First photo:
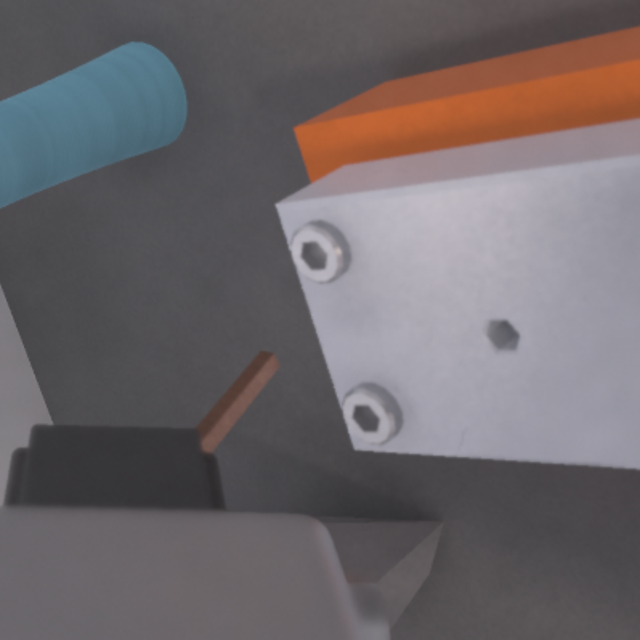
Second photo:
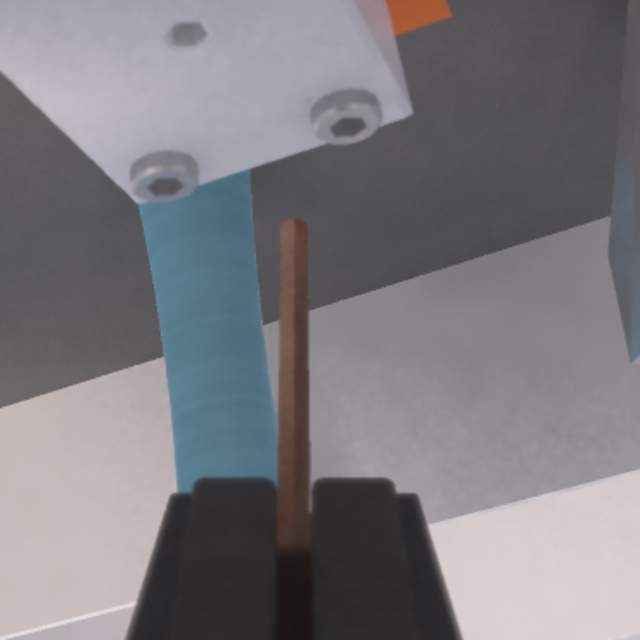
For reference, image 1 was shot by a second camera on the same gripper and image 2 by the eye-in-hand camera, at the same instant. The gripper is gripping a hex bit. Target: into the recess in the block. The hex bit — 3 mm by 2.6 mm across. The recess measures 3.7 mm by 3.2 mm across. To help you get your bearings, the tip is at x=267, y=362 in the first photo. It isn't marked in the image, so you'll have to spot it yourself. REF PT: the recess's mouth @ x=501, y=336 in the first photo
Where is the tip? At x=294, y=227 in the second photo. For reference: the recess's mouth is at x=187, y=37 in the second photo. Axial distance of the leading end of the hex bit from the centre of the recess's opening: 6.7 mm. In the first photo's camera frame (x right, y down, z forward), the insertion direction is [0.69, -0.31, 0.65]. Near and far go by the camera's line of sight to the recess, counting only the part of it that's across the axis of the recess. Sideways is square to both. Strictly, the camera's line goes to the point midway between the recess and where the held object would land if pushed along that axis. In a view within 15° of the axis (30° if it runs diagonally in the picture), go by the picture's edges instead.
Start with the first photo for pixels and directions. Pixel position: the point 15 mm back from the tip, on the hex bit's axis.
x=221, y=419

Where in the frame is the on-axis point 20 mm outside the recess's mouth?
x=391, y=431

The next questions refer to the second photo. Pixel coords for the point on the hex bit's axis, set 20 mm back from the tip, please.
x=294, y=384

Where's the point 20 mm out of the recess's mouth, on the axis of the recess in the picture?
x=216, y=244

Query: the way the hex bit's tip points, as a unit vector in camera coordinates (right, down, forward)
[0.00, -0.64, 0.77]

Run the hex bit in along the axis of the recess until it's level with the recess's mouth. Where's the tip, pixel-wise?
x=283, y=170

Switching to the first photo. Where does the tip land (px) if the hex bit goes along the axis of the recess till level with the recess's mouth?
x=303, y=337

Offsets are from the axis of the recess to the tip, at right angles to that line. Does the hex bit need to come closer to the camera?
Yes.

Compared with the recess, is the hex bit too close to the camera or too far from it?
Too far

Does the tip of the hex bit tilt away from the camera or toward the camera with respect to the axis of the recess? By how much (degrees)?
19 deg away

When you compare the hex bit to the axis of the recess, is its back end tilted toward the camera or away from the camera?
Toward

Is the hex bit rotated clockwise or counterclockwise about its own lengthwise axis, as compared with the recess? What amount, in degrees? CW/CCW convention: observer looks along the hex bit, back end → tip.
21 deg clockwise

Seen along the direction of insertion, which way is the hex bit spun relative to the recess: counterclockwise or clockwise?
It's spun clockwise.

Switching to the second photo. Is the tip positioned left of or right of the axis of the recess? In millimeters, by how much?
6.8 mm right
